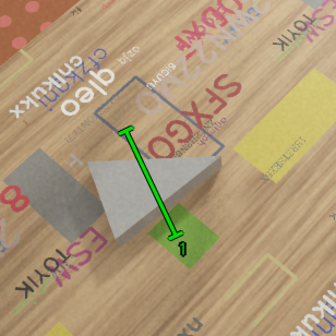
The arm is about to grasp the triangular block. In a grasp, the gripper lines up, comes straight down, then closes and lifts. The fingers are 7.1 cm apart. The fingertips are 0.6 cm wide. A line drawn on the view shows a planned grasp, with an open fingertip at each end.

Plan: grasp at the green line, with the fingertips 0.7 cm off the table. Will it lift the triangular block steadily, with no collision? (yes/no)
yes
